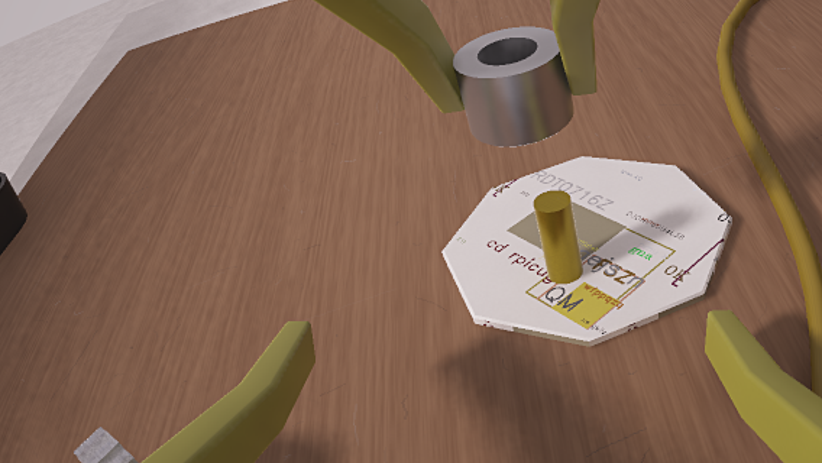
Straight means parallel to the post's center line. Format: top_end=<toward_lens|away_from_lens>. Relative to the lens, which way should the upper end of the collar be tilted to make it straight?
top_end=away_from_lens

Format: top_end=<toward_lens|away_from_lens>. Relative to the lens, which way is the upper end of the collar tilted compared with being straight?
top_end=toward_lens

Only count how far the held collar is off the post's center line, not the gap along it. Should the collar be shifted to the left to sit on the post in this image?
No
